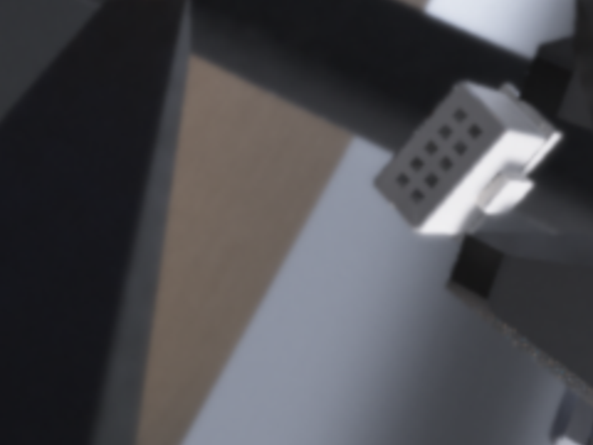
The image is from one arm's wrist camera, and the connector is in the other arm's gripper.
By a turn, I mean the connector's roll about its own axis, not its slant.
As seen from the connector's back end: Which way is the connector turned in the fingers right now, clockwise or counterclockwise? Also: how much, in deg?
counterclockwise, 21°
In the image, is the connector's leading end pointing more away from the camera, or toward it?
toward
